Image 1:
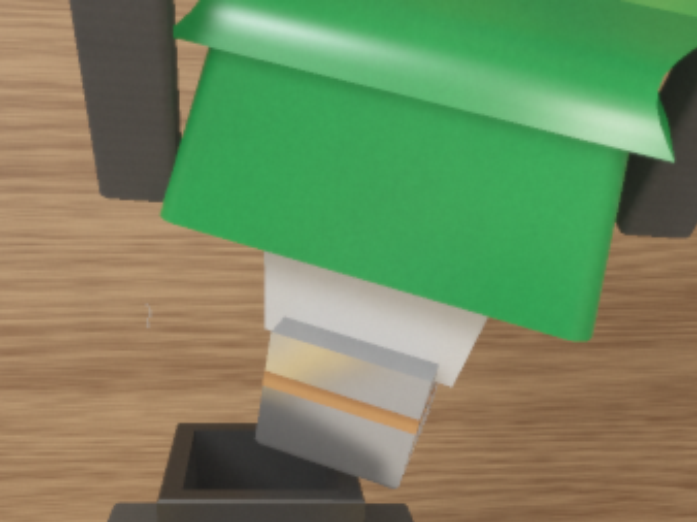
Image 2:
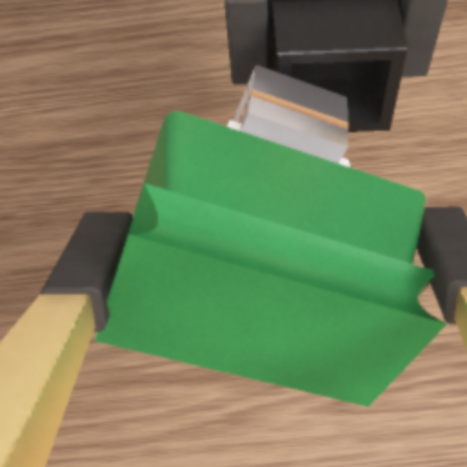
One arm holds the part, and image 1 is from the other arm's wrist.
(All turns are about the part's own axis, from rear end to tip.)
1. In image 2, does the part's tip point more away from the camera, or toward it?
Away

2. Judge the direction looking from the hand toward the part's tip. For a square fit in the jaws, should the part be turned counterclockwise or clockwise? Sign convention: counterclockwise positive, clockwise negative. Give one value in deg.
21
